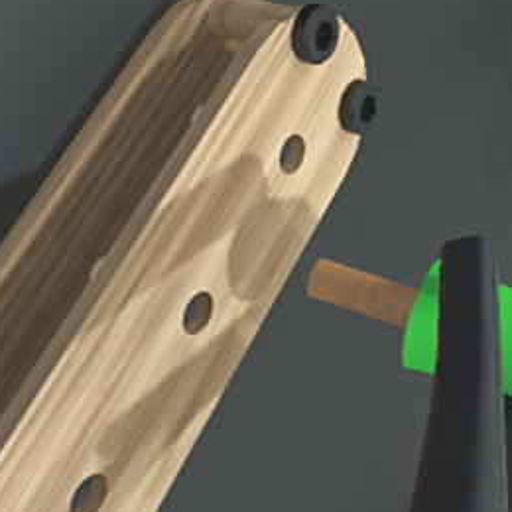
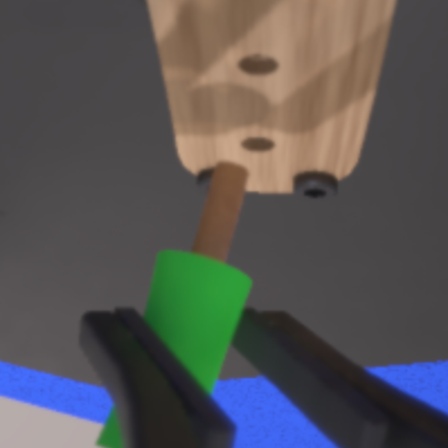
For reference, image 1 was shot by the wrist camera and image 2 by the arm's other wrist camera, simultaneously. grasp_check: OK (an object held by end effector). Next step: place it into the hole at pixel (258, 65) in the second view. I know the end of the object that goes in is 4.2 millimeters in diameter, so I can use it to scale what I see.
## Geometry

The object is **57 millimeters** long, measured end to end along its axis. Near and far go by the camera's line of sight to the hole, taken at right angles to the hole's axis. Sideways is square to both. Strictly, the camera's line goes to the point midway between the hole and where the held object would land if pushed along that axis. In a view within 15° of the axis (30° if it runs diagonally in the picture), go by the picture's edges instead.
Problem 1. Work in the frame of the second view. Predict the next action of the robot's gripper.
Swing the object's rear end 13° right and 4° to the near side, pivoting on its tip. Move the object 3.0 mm right and 8.7 mm to the near side. Then push it straight in.
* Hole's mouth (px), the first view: (198, 312)
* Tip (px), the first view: (315, 277)
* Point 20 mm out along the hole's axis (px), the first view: (354, 369)
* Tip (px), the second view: (233, 167)
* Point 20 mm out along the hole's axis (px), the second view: (257, 234)
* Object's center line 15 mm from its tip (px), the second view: (198, 288)
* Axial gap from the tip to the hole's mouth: 8.8 mm
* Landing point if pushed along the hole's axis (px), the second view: (233, 101)
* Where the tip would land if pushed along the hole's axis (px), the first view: (251, 256)
